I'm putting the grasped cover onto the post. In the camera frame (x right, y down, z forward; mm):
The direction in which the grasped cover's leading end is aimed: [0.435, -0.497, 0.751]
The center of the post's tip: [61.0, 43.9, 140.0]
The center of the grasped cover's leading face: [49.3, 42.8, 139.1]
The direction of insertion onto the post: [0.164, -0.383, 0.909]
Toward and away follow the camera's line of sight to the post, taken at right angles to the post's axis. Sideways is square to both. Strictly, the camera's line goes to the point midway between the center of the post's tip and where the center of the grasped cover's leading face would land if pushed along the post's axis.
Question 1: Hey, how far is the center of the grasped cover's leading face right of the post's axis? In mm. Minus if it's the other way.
-10.2

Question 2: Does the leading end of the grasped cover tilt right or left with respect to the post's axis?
Right

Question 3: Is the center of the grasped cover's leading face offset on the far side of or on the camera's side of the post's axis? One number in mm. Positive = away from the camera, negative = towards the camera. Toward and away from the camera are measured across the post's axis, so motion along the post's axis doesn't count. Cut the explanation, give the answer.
-5.4

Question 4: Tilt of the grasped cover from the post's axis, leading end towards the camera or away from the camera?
Towards
